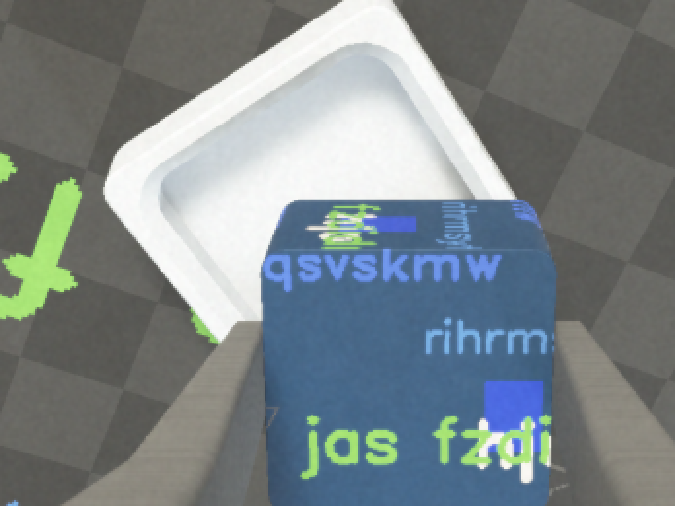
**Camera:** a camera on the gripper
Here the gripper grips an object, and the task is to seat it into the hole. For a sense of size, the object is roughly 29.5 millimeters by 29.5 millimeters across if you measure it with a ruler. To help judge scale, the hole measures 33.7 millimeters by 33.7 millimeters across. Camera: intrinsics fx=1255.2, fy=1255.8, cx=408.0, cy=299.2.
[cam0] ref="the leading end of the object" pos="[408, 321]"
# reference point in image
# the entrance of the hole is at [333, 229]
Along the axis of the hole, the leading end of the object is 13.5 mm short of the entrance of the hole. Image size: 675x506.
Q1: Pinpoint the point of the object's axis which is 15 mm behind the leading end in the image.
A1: [408, 368]
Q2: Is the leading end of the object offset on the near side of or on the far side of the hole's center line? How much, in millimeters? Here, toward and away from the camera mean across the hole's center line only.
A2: 8 mm to the far side
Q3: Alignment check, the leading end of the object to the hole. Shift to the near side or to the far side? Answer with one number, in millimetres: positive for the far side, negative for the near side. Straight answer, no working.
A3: -8
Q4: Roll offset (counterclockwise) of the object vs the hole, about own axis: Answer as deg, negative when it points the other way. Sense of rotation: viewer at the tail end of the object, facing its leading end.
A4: -32
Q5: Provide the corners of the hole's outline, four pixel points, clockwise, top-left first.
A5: [140, 195], [374, 44], [515, 261], [297, 393]
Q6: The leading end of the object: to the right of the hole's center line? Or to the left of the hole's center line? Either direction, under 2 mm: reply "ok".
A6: Right
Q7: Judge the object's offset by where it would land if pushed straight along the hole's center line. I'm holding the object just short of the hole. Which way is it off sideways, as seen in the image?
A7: Right.
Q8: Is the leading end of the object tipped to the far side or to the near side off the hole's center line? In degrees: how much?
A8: 8° to the far side
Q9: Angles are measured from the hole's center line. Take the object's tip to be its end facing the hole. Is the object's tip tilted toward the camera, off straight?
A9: No.
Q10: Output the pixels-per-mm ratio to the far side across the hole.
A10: 7.4
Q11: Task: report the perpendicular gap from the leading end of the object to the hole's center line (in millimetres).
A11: 10
